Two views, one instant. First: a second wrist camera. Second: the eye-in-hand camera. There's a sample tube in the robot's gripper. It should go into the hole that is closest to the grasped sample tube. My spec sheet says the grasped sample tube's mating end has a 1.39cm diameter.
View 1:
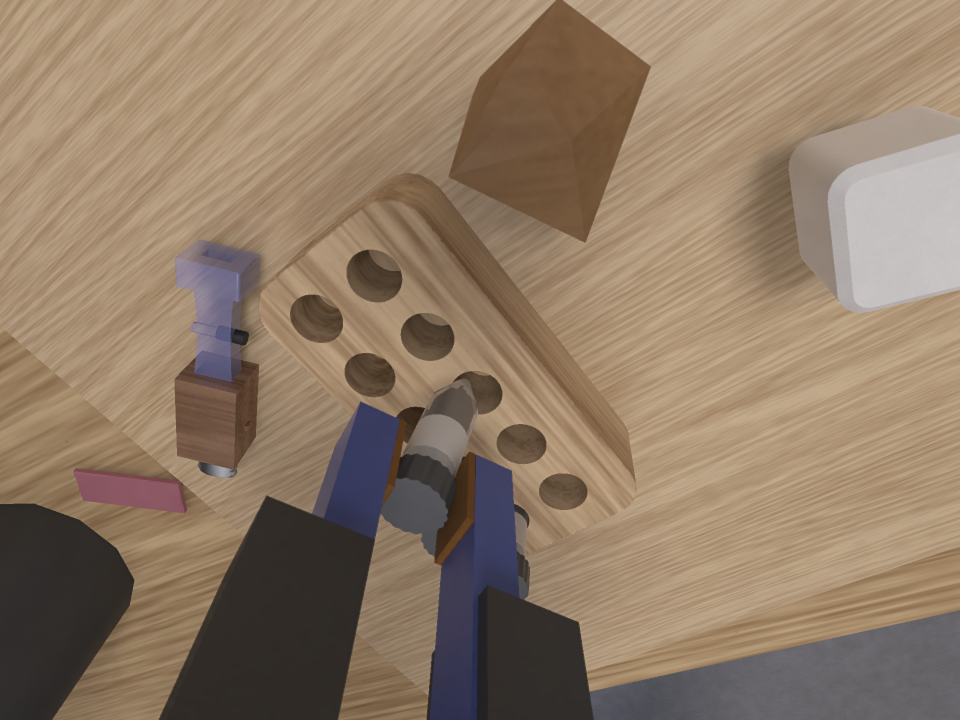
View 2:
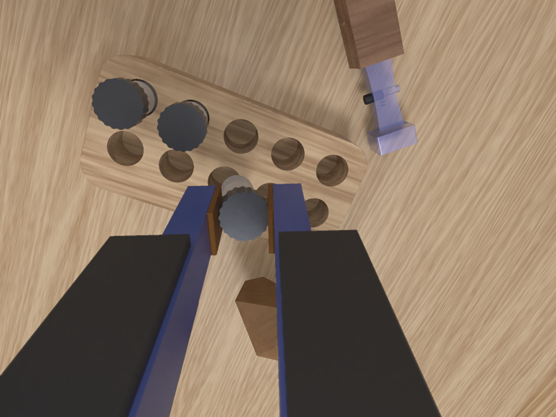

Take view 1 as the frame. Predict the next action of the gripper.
Swing the sample tube's rear end 6.0 deg to the right and 2.9 deg nearer to the camera, pivoting on its tip. Move the sample tube 4.1 mm to the right and 2.7 mm further from the camera. Then slide it straight in.
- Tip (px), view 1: [464, 383]
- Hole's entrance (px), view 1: [476, 393]
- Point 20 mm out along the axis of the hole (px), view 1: [468, 434]
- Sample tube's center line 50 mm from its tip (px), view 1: [411, 505]
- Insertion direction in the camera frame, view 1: [0.11, -0.50, 0.86]
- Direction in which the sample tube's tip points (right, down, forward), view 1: [0.22, -0.52, 0.83]
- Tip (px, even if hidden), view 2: [235, 184]
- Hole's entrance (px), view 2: [224, 182]
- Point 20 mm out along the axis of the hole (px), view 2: [222, 196]
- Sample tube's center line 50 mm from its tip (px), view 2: [244, 216]
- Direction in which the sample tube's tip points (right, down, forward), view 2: [-0.17, -0.27, 0.95]
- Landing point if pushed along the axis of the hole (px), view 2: [235, 184]
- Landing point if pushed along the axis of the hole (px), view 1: [464, 382]
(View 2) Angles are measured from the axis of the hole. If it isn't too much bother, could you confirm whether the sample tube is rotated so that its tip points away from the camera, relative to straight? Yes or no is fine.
Yes
